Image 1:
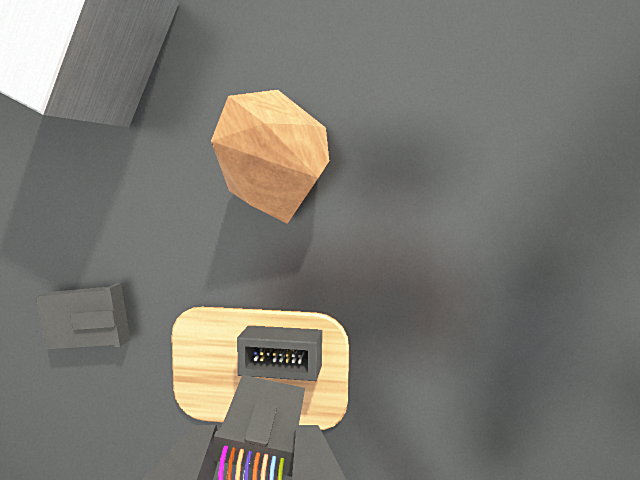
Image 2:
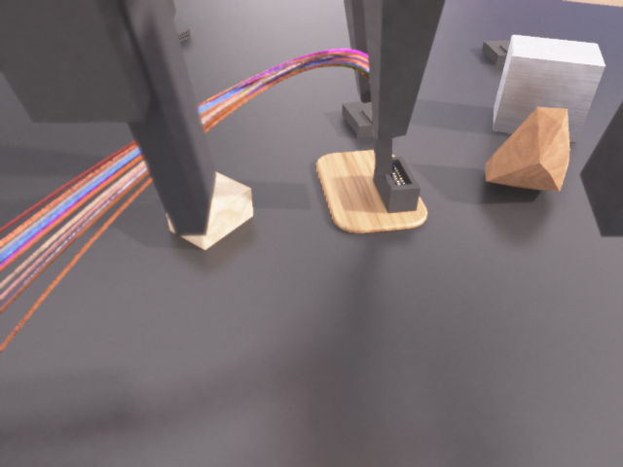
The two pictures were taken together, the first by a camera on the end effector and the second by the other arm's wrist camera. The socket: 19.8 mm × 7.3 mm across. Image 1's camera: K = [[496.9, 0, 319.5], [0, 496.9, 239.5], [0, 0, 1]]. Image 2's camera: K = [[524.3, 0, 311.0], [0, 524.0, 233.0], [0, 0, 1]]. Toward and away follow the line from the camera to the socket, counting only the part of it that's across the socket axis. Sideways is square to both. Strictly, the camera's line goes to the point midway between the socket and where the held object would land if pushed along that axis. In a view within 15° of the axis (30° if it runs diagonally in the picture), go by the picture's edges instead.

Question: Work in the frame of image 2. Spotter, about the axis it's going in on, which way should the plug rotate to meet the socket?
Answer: Counterclockwise

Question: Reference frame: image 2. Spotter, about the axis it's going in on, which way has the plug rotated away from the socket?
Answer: Clockwise

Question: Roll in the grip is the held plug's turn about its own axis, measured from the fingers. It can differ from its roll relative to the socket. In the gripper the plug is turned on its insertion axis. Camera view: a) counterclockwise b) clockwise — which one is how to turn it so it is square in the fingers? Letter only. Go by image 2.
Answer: a

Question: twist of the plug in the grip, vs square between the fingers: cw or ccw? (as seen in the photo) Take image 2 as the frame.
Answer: cw

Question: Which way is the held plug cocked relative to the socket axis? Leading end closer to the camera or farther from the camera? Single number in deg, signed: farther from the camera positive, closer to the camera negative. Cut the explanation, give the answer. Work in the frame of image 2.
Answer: +7

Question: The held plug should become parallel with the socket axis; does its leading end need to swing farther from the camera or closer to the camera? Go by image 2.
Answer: Closer

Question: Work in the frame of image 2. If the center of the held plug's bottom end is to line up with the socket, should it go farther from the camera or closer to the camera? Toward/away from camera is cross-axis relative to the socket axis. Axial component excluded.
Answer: Farther

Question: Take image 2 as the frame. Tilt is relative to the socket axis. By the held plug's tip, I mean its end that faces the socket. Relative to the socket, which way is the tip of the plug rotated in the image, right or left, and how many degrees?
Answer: Right, 6 degrees

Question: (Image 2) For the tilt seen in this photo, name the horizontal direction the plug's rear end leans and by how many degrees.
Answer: Left, 6°

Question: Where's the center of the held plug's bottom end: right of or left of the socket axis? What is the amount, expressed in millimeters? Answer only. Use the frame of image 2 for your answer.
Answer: 6.5 mm left

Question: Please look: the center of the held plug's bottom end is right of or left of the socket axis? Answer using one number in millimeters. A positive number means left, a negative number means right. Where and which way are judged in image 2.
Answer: +6.5
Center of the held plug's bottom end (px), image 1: [272, 390]
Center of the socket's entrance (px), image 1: [276, 359]
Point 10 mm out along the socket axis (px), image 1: [268, 372]
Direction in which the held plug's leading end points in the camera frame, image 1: [0.07, -0.28, 0.96]
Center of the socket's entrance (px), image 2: [397, 171]
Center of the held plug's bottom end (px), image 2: [382, 160]
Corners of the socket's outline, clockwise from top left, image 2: [382, 160], [398, 159], [412, 183], [395, 185]
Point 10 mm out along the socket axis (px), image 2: [399, 151]
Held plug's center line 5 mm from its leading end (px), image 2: [382, 151]
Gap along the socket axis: 6.1 mm
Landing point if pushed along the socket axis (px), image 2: [381, 173]
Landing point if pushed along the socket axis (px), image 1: [276, 381]
